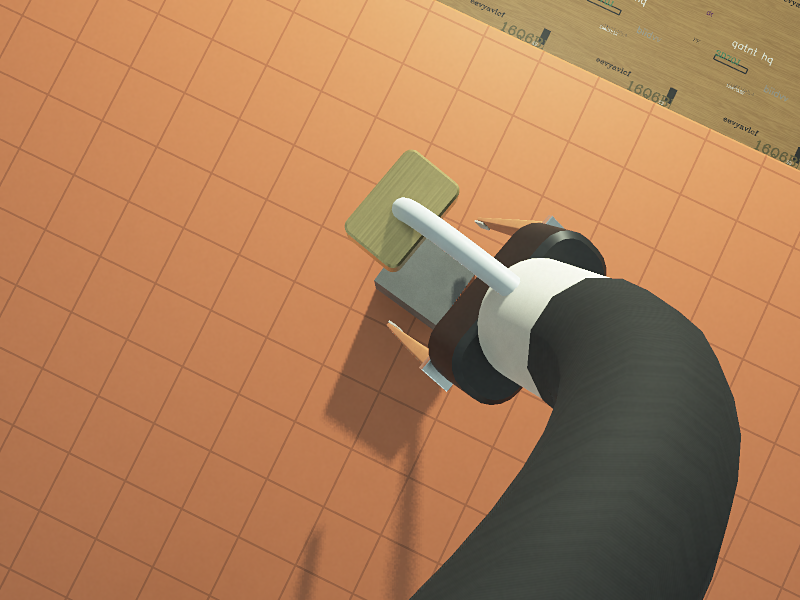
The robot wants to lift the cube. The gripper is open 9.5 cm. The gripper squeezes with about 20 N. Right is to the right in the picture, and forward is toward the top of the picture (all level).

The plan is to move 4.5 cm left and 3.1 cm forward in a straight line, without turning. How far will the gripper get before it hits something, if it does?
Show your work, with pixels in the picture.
Path of the gripper's tip: (435, 273) to (374, 232)
Height above the table: 8.1 cm to 8.1 cm
Nothing is in the way.
Answer: All the way
